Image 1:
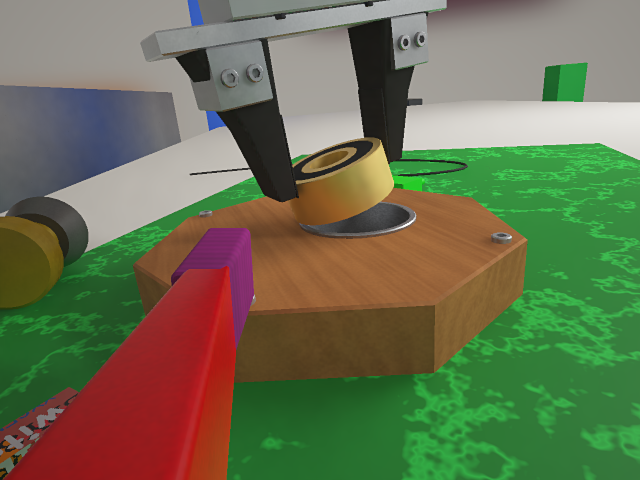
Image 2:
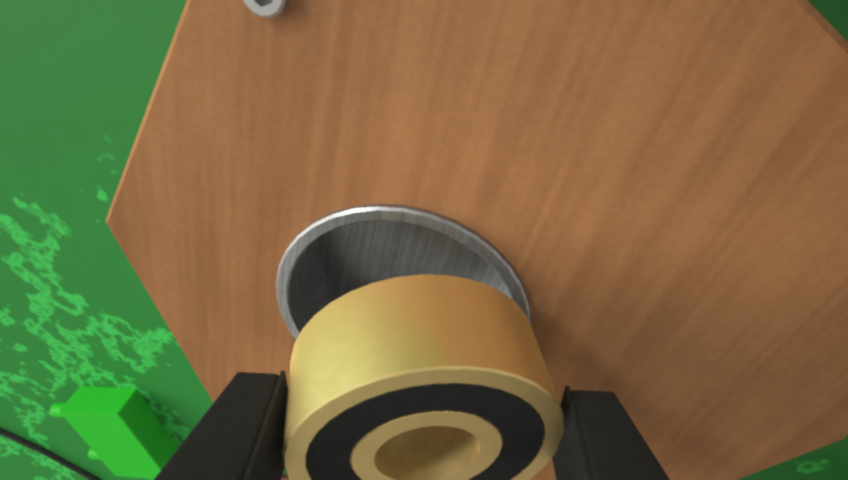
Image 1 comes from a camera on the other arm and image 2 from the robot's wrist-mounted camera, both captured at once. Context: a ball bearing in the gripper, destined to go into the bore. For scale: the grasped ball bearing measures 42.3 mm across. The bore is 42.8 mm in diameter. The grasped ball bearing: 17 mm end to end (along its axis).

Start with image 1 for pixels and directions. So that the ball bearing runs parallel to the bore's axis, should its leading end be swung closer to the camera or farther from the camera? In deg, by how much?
Closer, 7 degrees
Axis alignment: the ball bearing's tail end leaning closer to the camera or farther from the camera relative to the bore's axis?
Closer
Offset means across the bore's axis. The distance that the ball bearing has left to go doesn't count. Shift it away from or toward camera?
Away
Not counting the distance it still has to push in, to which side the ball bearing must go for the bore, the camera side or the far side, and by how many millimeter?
To the far side, 0.6 mm.
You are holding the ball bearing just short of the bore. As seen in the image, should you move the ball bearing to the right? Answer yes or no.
Yes
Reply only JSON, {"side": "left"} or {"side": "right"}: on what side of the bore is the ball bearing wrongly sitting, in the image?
{"side": "left"}
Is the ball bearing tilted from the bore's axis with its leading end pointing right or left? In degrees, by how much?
Right, 16 degrees
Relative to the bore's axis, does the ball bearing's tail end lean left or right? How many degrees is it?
Left, 16 degrees
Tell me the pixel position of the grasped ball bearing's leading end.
(343, 198)
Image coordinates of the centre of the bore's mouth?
(356, 215)
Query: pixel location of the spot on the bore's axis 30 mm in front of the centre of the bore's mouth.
(352, 141)
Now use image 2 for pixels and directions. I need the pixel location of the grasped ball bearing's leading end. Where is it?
(414, 363)
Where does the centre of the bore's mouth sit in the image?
(398, 318)
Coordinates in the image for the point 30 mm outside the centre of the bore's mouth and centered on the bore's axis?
(354, 466)
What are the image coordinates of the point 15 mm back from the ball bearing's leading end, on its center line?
(425, 442)
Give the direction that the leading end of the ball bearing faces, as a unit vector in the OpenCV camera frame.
[-0.12, -0.64, 0.76]
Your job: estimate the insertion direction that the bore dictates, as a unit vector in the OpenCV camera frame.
[0.17, -0.58, 0.80]
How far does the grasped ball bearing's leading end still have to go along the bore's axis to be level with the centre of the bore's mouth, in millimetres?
7.9 mm
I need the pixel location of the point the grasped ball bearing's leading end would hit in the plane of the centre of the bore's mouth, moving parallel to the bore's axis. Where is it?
(422, 330)
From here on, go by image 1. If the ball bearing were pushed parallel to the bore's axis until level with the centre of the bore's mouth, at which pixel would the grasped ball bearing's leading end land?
(344, 217)
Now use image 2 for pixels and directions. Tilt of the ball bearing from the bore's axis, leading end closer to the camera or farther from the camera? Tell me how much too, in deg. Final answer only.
Closer, 1 degree
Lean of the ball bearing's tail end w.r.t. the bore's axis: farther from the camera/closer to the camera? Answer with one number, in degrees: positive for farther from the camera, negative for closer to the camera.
1
